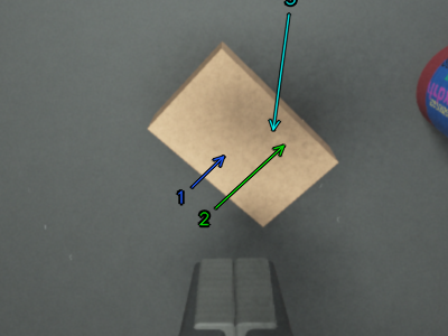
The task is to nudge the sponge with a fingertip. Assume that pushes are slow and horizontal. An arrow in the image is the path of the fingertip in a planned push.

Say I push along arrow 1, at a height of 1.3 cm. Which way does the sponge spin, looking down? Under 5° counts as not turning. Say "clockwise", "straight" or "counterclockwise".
straight
